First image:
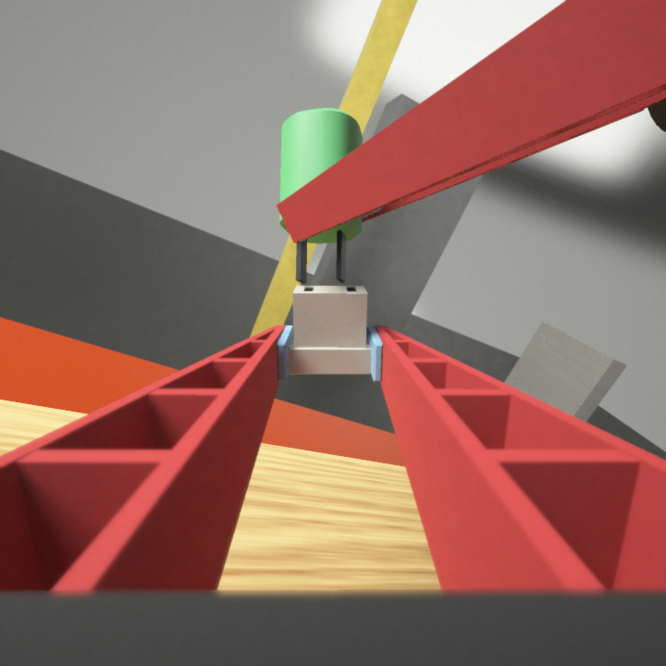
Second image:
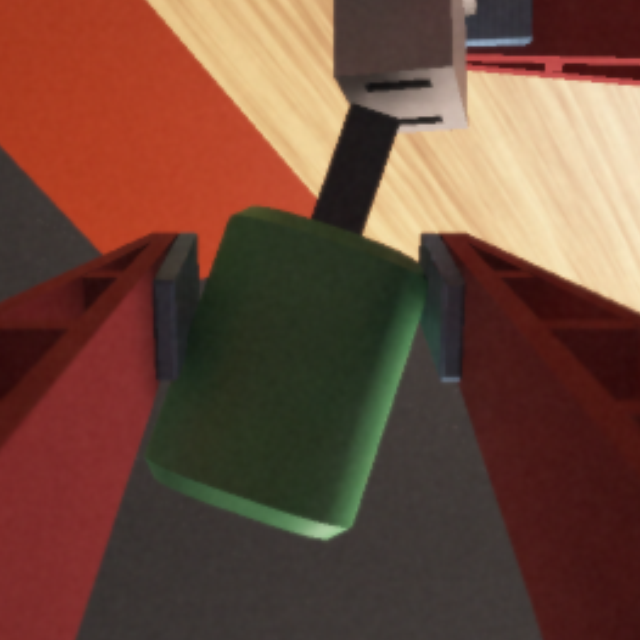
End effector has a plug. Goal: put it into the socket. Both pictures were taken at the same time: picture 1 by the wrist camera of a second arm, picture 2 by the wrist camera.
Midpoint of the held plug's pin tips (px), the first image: (320, 282)
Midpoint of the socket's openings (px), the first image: (330, 289)
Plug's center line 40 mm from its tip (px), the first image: (323, 155)
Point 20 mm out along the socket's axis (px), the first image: (330, 219)
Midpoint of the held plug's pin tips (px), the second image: (372, 125)
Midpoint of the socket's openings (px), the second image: (405, 104)
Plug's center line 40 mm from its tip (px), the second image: (266, 436)
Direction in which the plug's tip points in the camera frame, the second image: [0.32, -0.94, 0.13]
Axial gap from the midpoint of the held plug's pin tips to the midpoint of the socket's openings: 1.4 mm
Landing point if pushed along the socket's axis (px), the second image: (372, 115)
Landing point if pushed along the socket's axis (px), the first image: (320, 286)
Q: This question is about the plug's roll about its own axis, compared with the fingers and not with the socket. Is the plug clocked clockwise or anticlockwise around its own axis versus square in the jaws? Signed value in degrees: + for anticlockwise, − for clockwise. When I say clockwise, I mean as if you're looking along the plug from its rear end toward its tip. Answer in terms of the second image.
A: 0
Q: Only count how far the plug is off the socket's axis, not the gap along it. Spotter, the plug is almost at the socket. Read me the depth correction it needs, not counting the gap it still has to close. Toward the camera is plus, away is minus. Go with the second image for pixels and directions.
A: +3.5 mm
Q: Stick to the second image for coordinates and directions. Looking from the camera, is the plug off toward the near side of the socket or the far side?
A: Far side
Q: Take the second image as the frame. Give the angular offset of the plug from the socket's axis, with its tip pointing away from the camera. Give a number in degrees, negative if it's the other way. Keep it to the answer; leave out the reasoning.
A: -2
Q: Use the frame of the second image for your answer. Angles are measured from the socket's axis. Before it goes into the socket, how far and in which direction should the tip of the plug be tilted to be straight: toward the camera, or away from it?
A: 2° away from the camera
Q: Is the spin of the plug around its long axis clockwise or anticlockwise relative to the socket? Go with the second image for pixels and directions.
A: Clockwise
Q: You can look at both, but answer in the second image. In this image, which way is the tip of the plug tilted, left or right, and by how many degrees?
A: Right, 19 degrees
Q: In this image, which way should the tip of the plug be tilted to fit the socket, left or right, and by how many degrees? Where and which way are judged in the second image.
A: Left, 19 degrees
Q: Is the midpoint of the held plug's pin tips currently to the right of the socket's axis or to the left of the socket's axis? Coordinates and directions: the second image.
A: Left
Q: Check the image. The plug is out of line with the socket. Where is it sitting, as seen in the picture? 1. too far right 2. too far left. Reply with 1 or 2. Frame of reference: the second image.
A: 2
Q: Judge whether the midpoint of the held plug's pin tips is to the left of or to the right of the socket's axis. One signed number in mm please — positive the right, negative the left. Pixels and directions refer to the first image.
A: -2.8
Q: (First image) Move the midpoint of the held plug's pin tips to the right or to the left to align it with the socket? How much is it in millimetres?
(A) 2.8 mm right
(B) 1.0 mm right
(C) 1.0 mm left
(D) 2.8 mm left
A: A
